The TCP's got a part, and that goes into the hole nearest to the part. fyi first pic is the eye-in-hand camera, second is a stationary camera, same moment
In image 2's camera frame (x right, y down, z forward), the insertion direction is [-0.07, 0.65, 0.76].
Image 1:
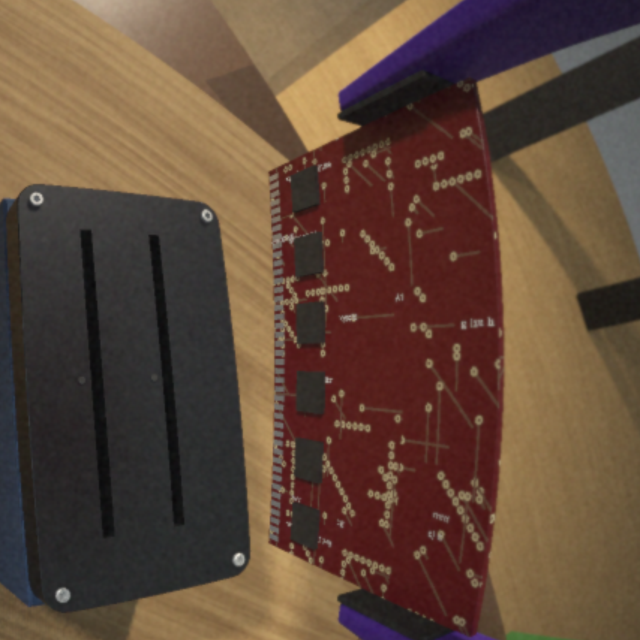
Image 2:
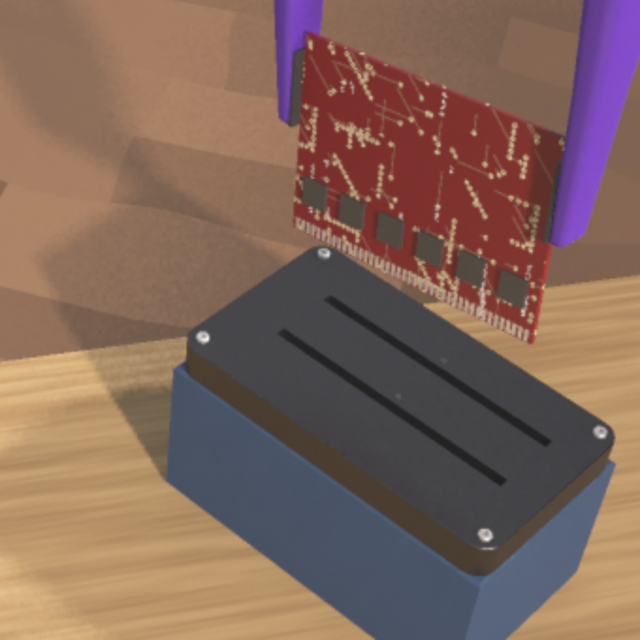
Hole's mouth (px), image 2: (388, 404)
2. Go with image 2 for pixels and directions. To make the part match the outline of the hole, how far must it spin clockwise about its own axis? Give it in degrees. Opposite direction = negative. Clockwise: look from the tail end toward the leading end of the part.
-1
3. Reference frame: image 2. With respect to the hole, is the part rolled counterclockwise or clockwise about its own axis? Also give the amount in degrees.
Clockwise, 1°
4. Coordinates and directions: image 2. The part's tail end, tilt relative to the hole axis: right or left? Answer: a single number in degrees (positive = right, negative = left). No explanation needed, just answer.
-4
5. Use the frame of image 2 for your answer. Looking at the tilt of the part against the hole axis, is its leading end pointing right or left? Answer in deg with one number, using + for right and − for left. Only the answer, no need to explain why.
4
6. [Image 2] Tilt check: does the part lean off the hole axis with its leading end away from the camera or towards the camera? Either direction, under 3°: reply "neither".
Towards
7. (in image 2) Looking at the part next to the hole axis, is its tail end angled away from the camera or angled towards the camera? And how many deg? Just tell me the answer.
Away, 10°
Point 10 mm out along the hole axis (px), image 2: (393, 381)
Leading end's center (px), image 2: (407, 282)
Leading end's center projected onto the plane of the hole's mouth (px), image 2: (383, 402)
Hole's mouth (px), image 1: (167, 377)
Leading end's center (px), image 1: (276, 357)
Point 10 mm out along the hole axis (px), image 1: (185, 372)
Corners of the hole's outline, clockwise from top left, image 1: (148, 234), (158, 235), (184, 524), (173, 526)
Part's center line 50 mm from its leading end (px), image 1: (450, 357)
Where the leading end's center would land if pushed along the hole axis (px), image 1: (169, 382)
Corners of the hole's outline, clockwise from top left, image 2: (276, 333), (284, 328), (507, 479), (500, 486)
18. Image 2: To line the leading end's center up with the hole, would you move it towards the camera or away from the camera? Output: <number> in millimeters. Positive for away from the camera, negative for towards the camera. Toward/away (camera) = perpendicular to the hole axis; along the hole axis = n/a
-0.3
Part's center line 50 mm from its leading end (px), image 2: (427, 118)
